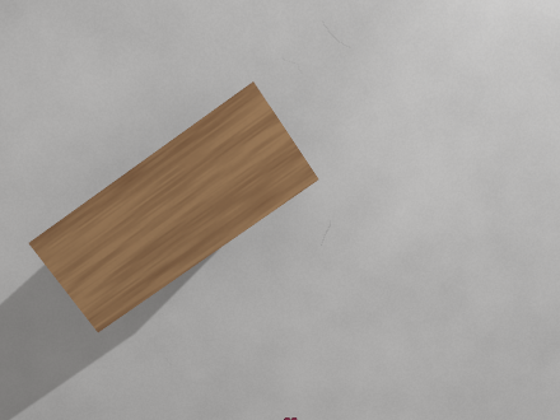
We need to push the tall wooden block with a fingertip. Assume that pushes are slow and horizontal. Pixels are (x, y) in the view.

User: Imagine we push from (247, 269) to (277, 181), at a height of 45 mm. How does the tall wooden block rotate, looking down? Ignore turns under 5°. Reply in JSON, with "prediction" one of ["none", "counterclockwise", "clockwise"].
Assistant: {"prediction": "counterclockwise"}
